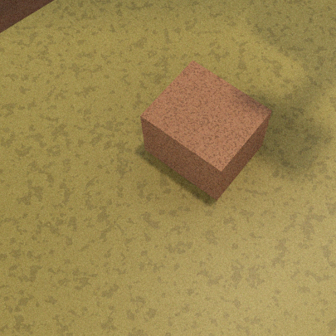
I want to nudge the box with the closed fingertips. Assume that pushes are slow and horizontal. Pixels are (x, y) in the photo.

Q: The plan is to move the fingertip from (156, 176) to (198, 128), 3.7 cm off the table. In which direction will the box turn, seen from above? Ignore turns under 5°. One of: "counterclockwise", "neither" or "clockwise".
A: neither
